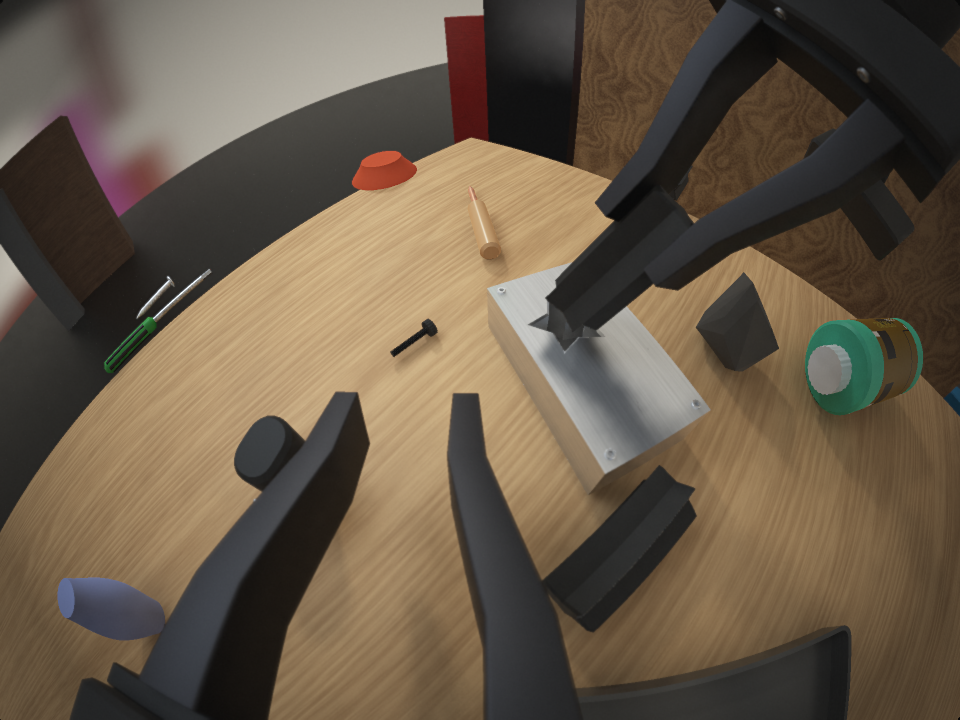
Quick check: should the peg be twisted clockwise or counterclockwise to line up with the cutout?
clockwise

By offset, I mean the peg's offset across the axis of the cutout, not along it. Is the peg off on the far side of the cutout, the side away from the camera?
No

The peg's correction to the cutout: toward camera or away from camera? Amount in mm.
Away from camera, 3 mm.

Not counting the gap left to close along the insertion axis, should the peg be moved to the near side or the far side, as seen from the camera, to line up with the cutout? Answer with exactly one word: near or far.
far

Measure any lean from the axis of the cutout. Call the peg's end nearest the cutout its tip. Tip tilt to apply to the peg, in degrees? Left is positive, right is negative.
-31°
